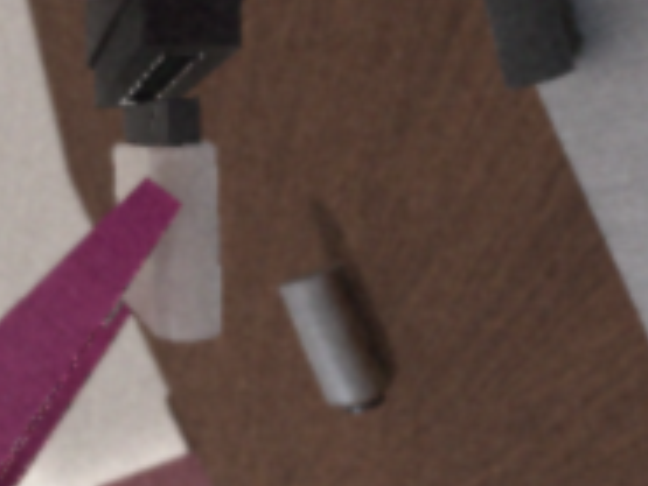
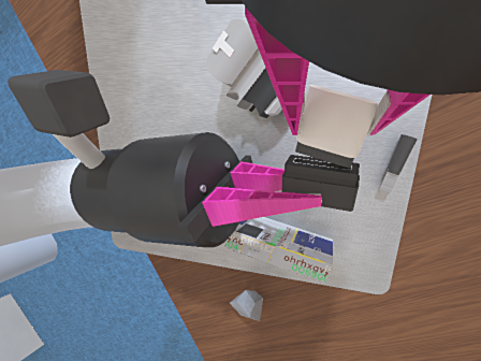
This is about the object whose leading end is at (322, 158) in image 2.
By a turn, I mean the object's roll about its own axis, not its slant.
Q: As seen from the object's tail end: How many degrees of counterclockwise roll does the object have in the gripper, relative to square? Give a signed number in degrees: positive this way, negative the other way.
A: -17
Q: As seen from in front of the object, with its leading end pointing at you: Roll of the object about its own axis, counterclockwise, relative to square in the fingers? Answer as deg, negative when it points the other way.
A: +17
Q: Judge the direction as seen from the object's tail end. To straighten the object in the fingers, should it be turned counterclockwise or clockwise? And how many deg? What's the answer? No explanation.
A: counterclockwise, 17°
